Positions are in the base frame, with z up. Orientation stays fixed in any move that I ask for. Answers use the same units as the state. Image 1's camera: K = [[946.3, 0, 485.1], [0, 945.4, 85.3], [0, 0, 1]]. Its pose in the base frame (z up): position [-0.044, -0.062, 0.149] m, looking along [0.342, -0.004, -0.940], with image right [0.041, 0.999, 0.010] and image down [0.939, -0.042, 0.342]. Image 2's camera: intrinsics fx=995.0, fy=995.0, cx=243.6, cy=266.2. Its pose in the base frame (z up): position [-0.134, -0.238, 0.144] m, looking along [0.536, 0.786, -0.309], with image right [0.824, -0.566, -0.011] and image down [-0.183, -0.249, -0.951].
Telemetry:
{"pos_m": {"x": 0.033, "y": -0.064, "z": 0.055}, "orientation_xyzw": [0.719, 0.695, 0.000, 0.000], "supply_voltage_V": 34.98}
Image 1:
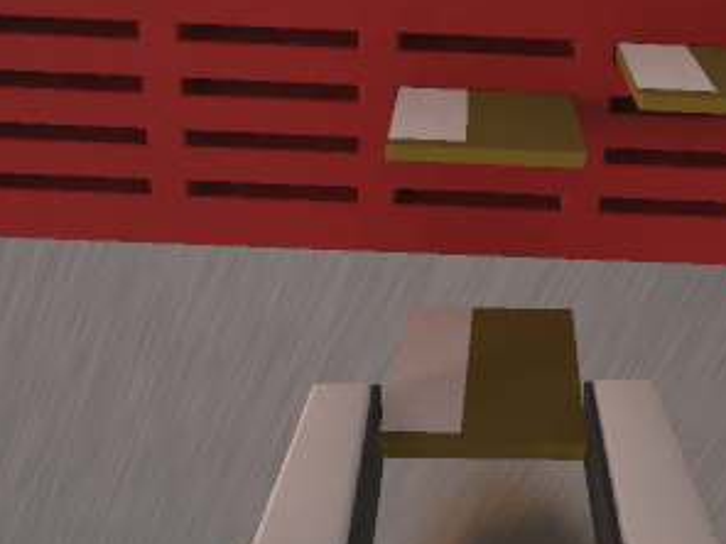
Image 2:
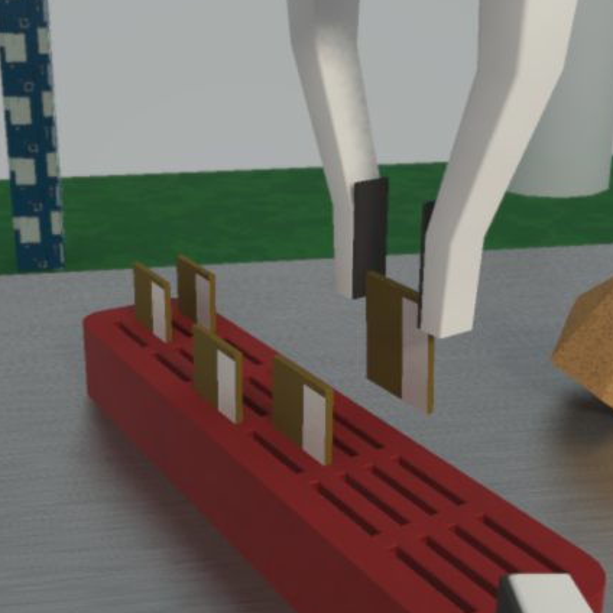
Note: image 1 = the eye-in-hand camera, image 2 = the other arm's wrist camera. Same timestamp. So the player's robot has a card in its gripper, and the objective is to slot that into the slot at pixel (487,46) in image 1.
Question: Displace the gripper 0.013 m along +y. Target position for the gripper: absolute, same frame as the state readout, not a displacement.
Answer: {"x": 0.033, "y": -0.051, "z": 0.055}
